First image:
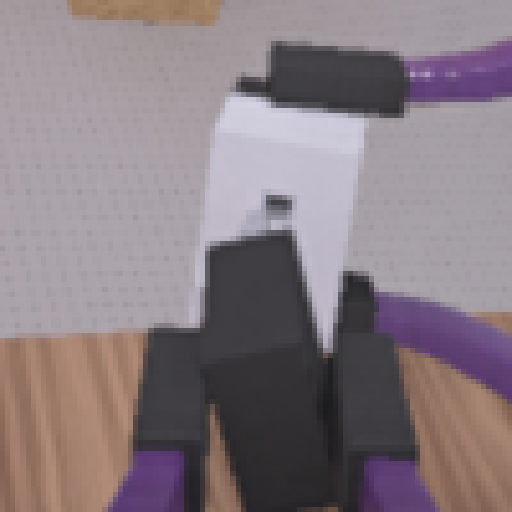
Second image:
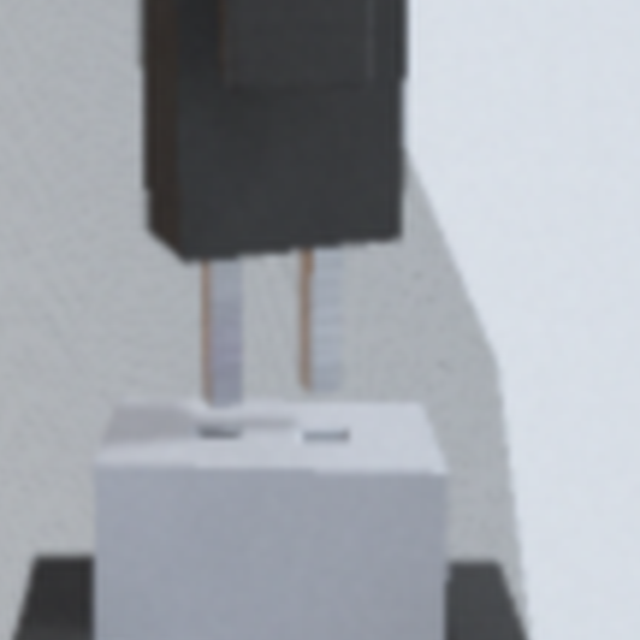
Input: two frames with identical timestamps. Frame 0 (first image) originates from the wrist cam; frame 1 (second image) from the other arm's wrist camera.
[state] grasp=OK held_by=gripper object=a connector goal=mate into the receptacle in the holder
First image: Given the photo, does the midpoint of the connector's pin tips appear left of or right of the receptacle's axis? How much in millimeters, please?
left, 0.3 mm

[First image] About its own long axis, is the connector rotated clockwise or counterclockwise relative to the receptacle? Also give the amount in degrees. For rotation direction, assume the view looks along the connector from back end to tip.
counterclockwise, 21 deg

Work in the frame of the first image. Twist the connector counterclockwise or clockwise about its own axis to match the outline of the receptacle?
clockwise

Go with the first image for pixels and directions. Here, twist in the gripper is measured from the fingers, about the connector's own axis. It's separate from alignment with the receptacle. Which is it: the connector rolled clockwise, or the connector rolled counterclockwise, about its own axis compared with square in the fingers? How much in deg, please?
counterclockwise, 15 deg

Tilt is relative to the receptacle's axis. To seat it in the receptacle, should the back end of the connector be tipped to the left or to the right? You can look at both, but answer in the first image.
left
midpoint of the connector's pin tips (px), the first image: [266, 251]
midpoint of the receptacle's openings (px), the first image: [272, 242]
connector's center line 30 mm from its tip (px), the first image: [271, 404]
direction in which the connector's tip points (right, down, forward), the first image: [0.05, -0.26, 0.96]
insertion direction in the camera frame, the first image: [0.19, -0.23, 0.95]
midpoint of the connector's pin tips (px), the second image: [271, 394]
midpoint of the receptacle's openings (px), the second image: [269, 432]
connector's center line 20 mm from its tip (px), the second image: [271, 139]
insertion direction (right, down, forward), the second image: [0.00, 0.99, 0.12]
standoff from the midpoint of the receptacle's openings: 2.9 mm
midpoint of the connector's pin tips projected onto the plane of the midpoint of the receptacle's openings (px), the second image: [271, 431]
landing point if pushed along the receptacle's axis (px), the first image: [269, 240]
